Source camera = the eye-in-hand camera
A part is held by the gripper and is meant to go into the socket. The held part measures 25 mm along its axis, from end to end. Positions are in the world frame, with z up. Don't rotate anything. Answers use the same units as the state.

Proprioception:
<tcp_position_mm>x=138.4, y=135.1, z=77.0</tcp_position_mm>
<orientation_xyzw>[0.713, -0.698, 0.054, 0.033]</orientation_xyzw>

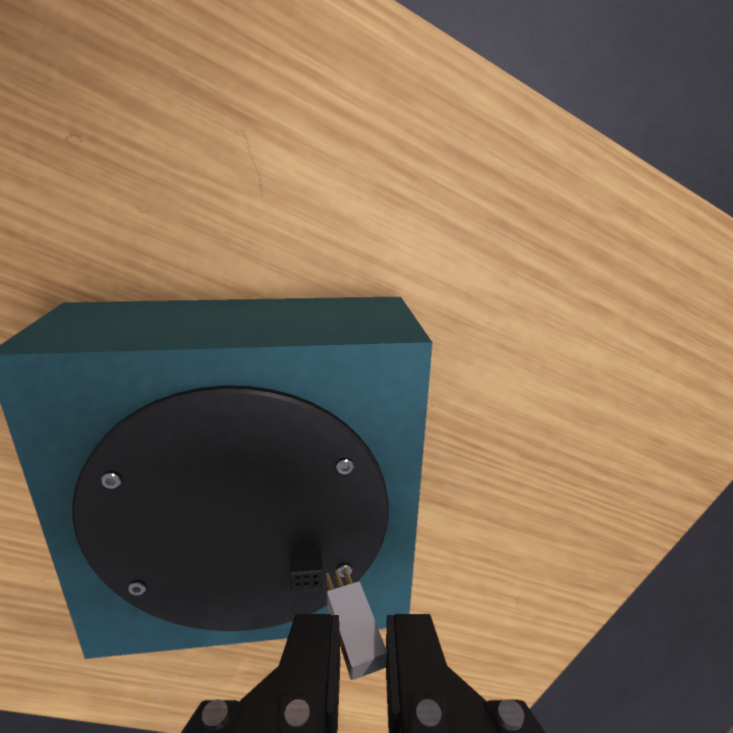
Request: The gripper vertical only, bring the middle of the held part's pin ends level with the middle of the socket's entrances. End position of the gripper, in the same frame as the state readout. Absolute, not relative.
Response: x=138.4, y=135.1, z=71.0
